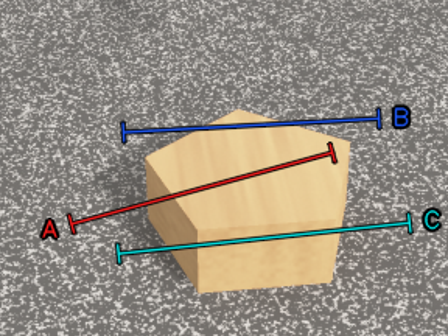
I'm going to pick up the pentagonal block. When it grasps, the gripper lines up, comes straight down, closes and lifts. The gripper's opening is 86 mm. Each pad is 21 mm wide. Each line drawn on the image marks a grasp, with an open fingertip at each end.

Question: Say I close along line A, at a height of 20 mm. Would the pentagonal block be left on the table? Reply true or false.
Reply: true
